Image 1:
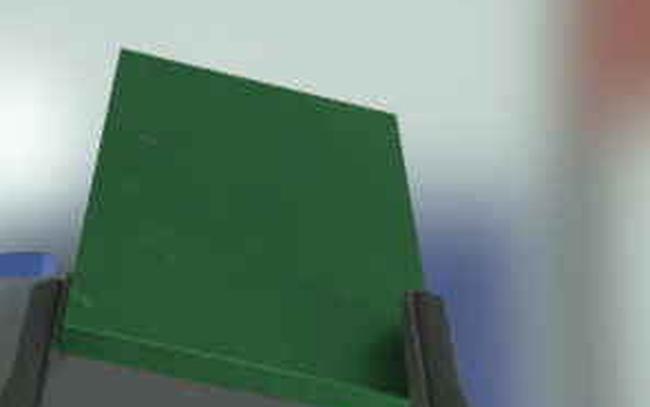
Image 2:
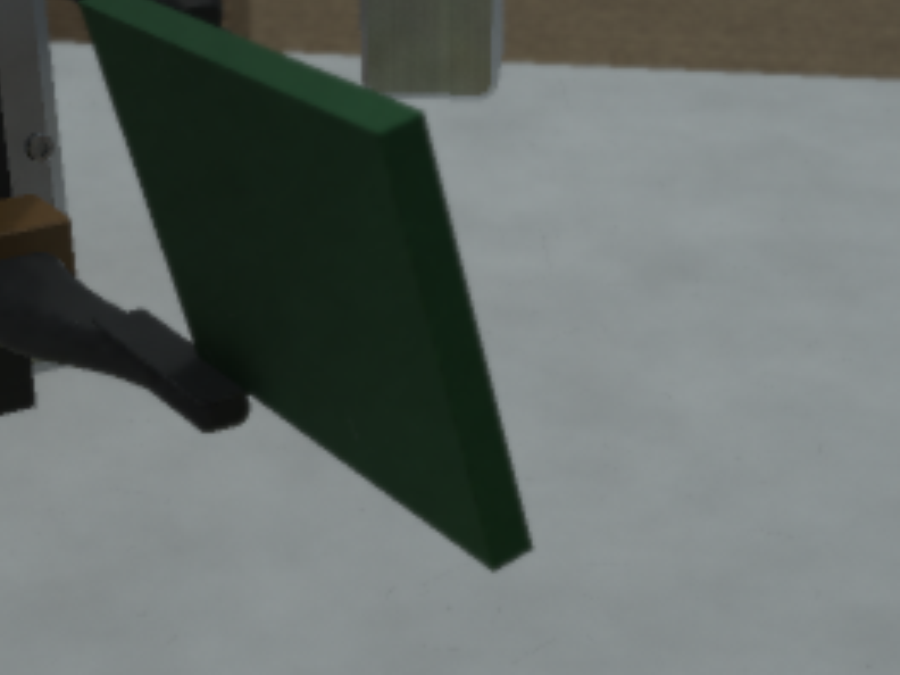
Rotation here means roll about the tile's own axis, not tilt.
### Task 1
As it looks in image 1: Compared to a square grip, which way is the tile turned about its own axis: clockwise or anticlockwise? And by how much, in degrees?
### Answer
13.7° clockwise
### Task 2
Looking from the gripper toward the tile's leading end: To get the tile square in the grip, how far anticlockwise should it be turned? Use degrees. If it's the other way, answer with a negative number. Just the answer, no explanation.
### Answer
13.7
